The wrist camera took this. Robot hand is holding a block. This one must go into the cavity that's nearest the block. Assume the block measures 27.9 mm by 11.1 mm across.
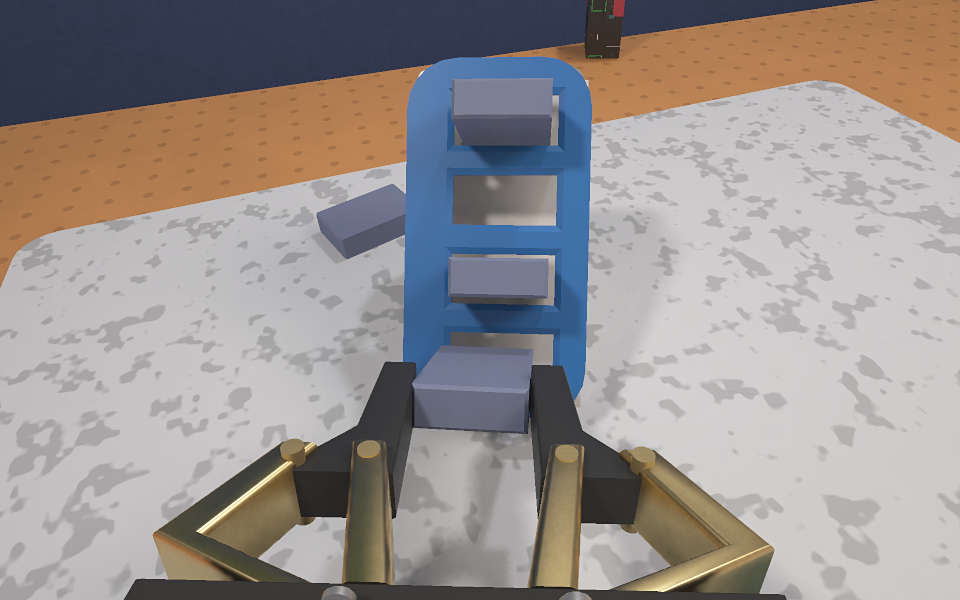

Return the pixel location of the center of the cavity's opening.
x=500, y=358

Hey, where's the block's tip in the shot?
x=487, y=364

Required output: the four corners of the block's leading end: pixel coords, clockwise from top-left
x=445, y=347, x=530, y=351, x=529, y=380, x=444, y=377

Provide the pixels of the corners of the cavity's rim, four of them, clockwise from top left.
x=449, y=332, x=553, y=334, x=552, y=385, x=448, y=381

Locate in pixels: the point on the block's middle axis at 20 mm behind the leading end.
x=479, y=382

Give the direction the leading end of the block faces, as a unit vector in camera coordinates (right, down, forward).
[0.10, -0.16, 0.98]

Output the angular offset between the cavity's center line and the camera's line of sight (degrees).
7°

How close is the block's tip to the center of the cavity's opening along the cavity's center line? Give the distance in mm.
Hard to tell when looking along the axis: probably 2 to 22 mm. A side view would help.

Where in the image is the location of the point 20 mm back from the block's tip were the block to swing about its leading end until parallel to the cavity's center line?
x=480, y=373

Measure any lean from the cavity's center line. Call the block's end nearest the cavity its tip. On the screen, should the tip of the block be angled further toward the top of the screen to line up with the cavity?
No

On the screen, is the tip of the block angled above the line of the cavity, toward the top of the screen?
Yes

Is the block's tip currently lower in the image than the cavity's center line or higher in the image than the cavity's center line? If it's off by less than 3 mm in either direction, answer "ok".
ok

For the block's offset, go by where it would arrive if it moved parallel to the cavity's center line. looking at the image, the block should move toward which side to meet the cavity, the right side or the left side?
the right side

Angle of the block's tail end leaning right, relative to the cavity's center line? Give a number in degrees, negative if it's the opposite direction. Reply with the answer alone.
-1

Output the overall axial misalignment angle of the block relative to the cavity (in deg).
8°
